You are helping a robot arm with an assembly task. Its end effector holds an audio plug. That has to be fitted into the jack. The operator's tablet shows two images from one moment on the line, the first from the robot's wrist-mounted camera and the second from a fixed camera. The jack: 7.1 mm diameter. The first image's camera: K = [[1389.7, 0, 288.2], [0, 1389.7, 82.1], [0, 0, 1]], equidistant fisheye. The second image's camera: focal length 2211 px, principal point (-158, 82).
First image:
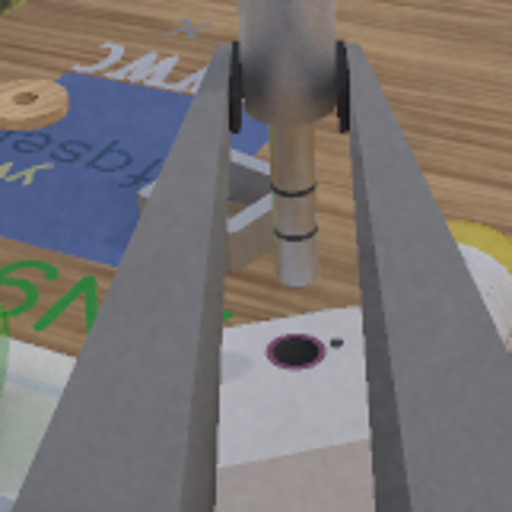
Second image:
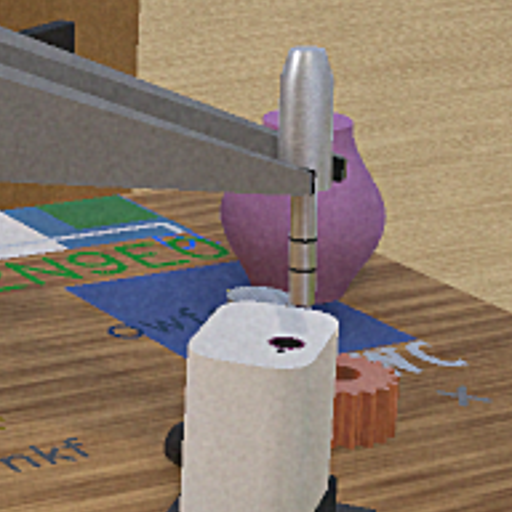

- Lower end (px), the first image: (297, 278)
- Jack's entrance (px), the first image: (295, 351)
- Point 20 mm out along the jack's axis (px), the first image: (294, 239)
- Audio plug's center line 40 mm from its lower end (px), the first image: (287, 36)
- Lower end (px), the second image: (301, 305)
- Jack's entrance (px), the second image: (286, 343)
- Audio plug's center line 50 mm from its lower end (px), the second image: (306, 105)
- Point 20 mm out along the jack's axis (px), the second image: (291, 266)
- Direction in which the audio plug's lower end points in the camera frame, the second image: [0.02, 0.98, 0.18]
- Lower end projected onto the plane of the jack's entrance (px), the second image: (299, 346)
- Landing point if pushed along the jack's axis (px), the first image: (298, 337)
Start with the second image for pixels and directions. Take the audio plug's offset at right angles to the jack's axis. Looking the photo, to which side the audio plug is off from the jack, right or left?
Right
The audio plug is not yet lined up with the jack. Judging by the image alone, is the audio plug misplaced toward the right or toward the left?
Toward the right
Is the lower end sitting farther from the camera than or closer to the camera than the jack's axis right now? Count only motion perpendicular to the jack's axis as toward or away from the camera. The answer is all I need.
Closer
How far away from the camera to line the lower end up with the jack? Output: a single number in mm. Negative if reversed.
+2.0
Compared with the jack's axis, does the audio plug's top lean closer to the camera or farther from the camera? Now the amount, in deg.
Farther, 3 degrees
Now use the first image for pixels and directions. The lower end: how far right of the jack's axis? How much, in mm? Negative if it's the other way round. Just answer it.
+0.4
